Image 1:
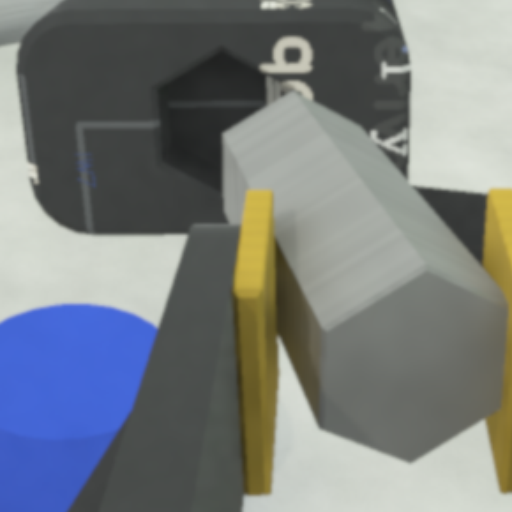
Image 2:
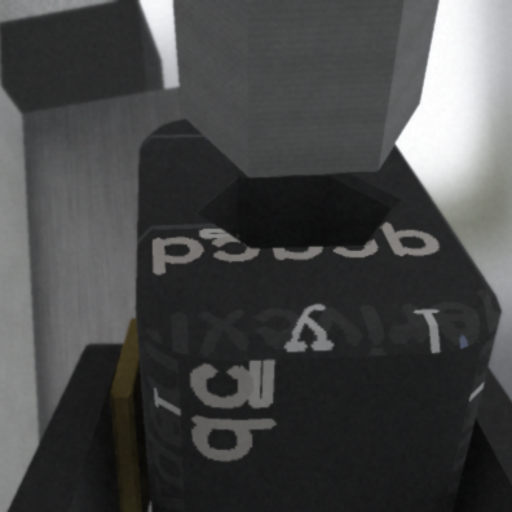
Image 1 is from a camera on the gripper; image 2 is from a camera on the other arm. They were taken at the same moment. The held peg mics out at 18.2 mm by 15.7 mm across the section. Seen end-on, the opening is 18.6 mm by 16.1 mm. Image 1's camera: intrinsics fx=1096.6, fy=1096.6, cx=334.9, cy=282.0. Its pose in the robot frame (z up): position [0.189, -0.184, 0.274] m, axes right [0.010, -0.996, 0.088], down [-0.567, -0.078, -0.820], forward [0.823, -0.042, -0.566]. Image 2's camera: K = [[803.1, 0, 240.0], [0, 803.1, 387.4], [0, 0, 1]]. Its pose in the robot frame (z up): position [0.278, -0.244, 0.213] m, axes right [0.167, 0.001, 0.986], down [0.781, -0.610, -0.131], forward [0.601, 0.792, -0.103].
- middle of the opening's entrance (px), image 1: [224, 127]
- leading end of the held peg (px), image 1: [291, 167]
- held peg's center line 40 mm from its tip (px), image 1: [397, 336]
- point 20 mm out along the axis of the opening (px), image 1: [208, 180]
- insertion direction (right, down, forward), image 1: [-0.01, -0.41, 0.91]
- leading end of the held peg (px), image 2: [301, 112]
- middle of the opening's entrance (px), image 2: [295, 202]
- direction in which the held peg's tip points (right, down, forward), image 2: [0.01, 0.61, 0.79]
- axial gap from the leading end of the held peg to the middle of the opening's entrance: 11.3 mm
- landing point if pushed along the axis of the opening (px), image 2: [293, 246]
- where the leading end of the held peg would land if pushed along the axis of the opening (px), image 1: [294, 138]

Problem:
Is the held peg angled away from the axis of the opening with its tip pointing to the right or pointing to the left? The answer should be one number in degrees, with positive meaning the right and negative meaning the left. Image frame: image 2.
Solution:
0

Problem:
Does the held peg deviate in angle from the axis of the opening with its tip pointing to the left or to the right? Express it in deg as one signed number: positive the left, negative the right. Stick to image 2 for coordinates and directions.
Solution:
0

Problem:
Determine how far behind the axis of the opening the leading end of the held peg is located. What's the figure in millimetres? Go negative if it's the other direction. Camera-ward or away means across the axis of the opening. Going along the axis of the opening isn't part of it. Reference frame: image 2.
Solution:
-8.6

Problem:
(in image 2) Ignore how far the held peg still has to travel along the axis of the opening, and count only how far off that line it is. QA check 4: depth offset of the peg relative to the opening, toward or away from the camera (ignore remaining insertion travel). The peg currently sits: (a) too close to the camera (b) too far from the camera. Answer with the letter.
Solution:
a

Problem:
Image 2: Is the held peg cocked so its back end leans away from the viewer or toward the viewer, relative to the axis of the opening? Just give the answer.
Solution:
toward

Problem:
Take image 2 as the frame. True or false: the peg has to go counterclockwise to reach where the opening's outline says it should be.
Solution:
True.

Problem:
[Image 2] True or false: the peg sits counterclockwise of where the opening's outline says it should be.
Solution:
False.
